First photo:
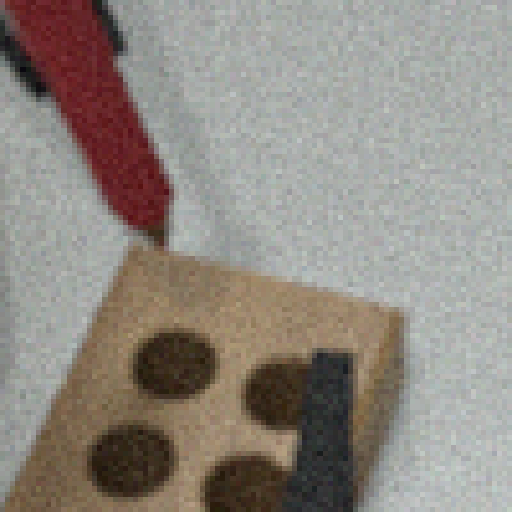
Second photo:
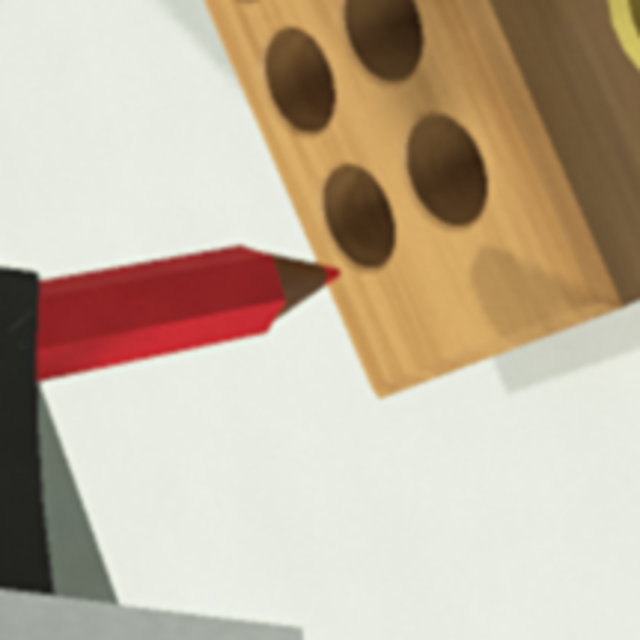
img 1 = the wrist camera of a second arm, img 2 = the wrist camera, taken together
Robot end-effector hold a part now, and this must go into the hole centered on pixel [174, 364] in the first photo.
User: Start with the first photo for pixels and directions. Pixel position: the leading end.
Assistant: (165, 249)
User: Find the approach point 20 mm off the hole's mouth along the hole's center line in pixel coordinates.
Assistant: (161, 286)
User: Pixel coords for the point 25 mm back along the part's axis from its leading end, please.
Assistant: (117, 150)
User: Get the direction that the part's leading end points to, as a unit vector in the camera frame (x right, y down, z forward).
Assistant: [0.14, 0.44, 0.89]
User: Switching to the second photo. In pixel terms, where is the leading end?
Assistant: (338, 272)
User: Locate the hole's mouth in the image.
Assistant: (442, 172)
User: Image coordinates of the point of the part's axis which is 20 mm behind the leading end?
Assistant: (197, 299)
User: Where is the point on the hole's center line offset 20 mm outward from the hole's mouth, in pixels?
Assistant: (310, 222)
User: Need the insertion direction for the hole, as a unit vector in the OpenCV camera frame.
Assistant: [0.80, -0.33, 0.50]
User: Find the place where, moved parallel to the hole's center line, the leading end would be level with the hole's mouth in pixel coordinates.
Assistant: (473, 218)
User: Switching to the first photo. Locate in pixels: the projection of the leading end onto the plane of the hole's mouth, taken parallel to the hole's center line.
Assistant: (178, 329)
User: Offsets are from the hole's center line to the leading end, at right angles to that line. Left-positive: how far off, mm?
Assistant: -1 mm
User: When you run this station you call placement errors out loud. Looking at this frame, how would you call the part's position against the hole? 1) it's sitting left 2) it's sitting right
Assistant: 2
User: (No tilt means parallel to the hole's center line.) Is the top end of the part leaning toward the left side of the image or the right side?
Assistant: Left side
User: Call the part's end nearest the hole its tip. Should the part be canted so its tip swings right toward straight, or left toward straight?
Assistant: Left
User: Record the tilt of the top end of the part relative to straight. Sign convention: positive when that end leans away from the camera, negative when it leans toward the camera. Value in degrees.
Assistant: -4°
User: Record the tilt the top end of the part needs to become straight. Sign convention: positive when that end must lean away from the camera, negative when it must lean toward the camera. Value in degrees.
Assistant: 4°
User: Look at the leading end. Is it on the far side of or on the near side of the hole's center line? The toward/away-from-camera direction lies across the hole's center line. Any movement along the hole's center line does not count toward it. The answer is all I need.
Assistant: Far side
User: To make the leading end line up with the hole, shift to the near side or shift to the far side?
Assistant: Near side
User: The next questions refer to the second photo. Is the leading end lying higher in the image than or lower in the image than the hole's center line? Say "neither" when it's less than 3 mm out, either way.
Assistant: Lower
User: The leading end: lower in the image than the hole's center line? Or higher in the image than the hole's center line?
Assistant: Lower
